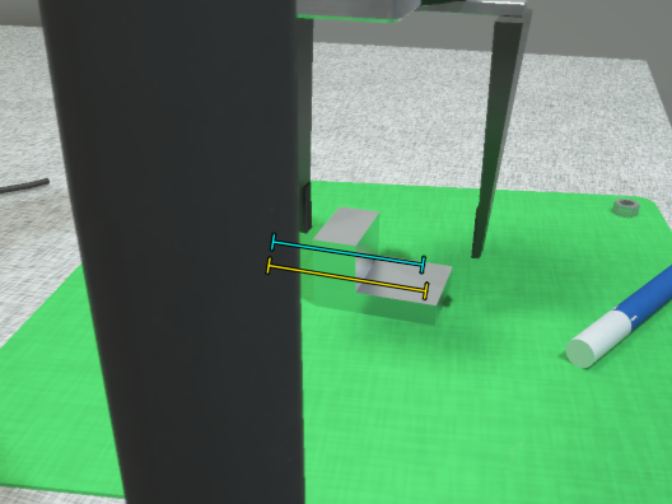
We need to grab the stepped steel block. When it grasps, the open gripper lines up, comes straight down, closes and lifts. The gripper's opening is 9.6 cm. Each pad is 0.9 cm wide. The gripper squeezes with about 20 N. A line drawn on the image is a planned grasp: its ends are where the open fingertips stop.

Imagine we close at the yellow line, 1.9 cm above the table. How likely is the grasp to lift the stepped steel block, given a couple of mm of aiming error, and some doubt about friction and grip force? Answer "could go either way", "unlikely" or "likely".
likely
